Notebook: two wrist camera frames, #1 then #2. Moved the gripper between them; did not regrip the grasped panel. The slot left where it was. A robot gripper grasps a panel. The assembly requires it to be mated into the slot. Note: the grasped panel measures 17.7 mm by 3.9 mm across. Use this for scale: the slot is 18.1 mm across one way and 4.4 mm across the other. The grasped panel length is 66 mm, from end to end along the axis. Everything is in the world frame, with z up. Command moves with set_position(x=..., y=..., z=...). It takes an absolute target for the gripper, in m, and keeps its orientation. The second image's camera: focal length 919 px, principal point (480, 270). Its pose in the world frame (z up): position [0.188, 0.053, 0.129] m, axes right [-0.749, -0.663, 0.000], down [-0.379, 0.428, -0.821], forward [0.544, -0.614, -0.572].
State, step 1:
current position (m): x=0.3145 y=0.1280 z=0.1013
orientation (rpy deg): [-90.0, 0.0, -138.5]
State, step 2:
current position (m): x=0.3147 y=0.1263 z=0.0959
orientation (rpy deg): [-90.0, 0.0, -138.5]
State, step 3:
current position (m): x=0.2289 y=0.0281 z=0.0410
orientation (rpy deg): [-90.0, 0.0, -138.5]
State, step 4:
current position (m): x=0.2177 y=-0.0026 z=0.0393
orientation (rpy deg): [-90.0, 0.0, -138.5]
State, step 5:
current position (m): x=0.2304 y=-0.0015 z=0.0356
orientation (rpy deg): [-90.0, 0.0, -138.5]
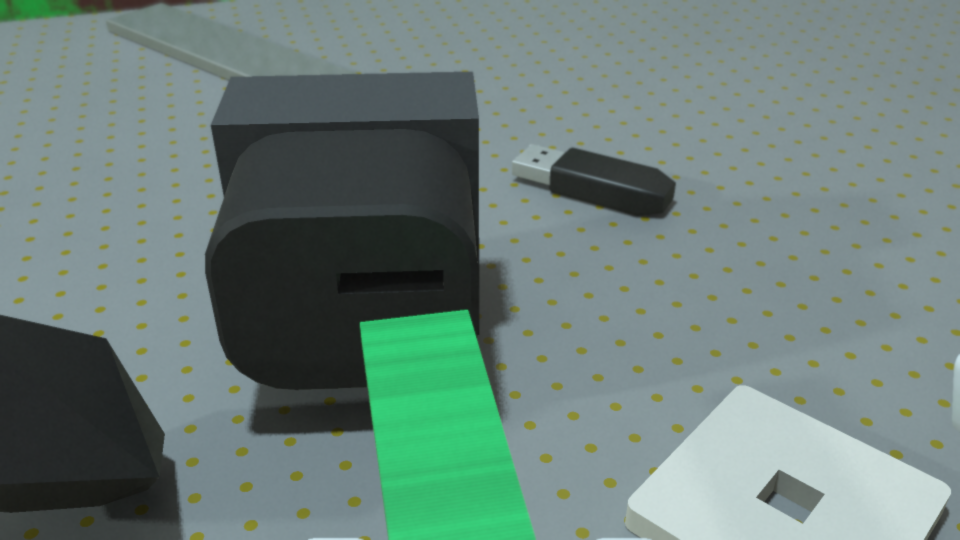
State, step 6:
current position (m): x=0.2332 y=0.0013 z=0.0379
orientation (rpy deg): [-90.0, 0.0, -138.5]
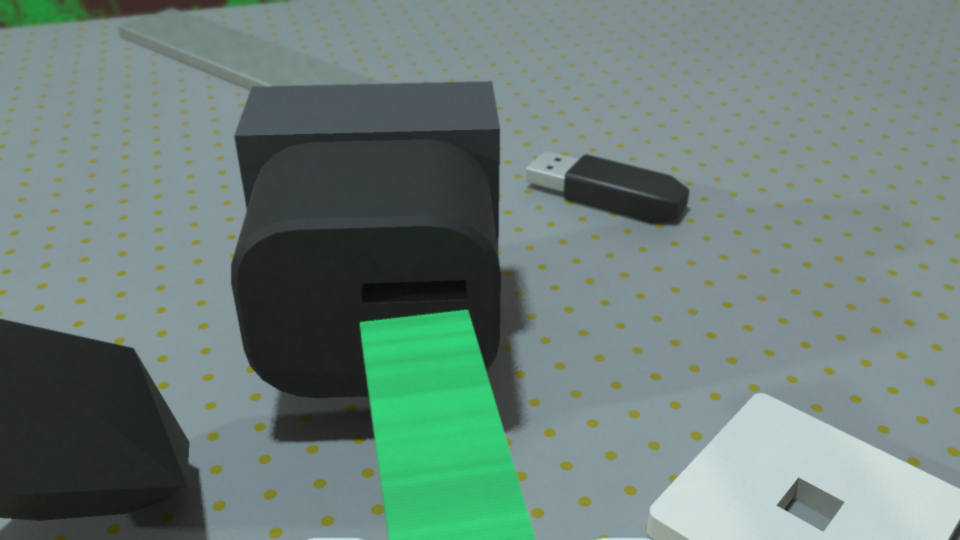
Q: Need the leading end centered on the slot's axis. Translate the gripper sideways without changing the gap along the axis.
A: set_position(x=0.2332, y=0.0013, z=0.0379)
